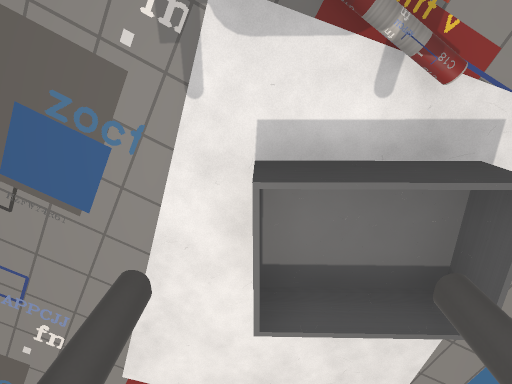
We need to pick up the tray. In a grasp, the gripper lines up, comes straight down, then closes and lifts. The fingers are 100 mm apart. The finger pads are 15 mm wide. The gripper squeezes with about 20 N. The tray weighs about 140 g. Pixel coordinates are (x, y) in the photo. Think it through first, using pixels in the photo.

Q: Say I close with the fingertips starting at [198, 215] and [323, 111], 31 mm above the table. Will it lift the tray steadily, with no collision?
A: Way in: clear.
The fingers overlap it by 19 mm from their tips.
They meet a corner or a slope.
That's too steep for friction to hold.
Answer: No.
